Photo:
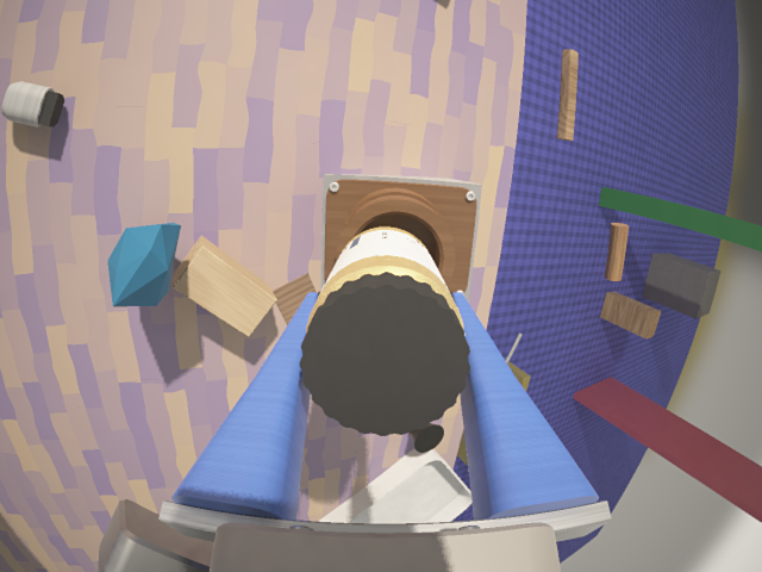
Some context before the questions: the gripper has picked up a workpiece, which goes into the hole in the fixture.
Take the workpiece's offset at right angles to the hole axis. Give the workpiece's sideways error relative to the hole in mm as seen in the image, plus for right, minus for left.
-6.2 mm
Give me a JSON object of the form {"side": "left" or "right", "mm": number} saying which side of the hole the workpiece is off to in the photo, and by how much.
{"side": "left", "mm": 6.2}
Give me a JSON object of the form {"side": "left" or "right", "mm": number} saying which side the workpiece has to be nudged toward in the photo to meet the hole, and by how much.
{"side": "right", "mm": 6.2}
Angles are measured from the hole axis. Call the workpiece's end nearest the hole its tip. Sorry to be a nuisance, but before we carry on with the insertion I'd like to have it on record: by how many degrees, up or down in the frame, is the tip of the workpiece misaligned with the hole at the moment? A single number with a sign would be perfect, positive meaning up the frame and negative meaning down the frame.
-3°
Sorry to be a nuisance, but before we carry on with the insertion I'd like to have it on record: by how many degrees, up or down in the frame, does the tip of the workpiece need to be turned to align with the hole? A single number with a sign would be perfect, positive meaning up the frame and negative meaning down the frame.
+3°
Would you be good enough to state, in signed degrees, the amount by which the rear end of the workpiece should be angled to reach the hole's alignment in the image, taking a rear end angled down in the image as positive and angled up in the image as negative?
+3°
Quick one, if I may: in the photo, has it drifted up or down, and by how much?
Up, 2.7 mm
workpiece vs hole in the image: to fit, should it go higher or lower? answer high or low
low
